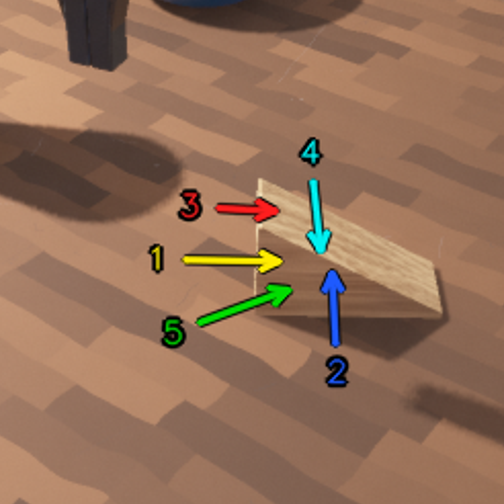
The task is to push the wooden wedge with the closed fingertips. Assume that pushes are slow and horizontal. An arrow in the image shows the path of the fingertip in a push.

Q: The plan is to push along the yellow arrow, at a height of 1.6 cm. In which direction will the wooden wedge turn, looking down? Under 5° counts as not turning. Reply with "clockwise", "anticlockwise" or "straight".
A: straight
